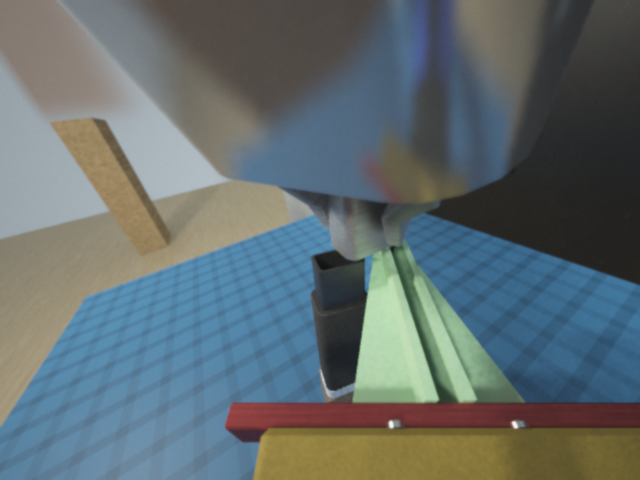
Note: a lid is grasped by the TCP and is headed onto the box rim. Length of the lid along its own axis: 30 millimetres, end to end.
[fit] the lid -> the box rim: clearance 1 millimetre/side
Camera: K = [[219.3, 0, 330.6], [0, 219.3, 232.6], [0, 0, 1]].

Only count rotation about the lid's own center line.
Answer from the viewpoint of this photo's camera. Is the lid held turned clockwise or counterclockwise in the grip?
clockwise
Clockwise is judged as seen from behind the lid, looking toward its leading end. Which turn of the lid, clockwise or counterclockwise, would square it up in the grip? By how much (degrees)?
27° counterclockwise
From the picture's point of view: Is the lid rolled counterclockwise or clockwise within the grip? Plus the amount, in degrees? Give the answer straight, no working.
27° clockwise
